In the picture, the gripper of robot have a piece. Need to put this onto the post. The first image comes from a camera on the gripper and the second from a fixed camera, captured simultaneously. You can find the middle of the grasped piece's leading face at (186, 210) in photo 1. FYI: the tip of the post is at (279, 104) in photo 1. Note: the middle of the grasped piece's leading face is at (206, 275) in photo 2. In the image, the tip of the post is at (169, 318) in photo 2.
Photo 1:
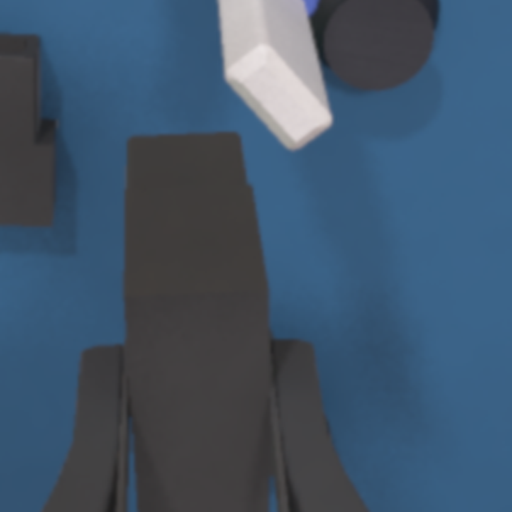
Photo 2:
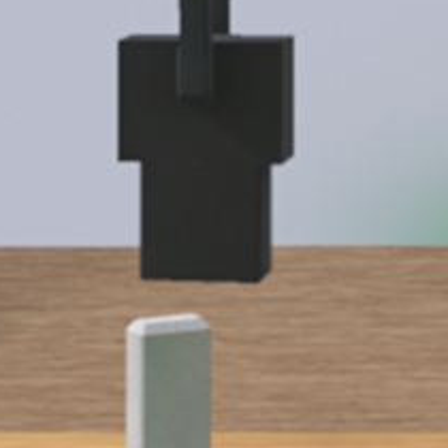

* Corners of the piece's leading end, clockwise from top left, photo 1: (125, 135), (240, 130), (242, 281), (134, 286)
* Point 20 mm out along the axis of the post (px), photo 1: (290, 169)
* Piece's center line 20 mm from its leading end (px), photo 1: (191, 287)
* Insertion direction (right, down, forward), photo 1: [-0.02, -0.51, 0.86]
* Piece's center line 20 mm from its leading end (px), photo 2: (206, 174)
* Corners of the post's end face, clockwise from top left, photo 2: (135, 319), (192, 313), (203, 317), (145, 323)
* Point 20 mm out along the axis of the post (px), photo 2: (169, 221)
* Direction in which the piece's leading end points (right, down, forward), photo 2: [0.01, 0.99, 0.17]
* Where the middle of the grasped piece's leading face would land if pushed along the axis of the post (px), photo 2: (206, 334)
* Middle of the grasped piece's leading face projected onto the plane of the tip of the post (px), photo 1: (185, 170)
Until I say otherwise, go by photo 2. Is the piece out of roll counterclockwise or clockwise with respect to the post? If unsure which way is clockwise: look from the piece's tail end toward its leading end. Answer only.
Clockwise
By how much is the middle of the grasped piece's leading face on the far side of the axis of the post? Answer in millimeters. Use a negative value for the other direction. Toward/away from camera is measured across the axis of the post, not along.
-15.5
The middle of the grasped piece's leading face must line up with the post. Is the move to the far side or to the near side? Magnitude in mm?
15.5 mm to the far side
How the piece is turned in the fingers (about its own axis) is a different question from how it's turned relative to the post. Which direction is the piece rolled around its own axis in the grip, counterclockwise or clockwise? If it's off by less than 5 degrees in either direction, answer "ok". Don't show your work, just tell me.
ok
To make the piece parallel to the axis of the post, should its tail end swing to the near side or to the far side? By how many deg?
1 degree to the near side
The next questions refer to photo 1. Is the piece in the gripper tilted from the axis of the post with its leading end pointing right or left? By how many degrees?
1 degree left
